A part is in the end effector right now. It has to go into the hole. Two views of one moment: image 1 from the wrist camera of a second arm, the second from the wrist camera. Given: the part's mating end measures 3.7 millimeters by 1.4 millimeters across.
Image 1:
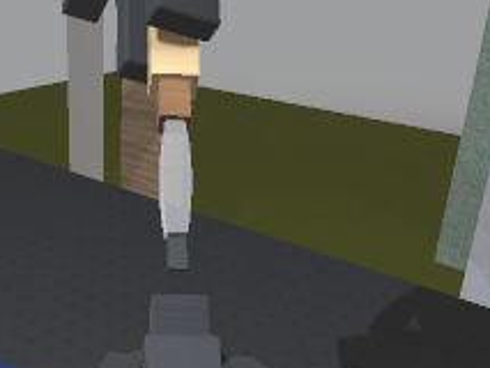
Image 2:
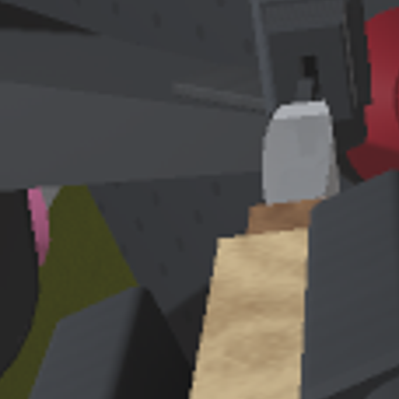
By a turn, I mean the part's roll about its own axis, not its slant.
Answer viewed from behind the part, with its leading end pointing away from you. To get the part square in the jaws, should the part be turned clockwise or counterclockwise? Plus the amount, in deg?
counterclockwise, 19 degrees
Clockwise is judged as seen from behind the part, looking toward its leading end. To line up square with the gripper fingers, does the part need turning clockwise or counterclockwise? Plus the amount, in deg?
counterclockwise, 19 degrees
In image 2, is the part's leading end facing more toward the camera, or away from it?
away
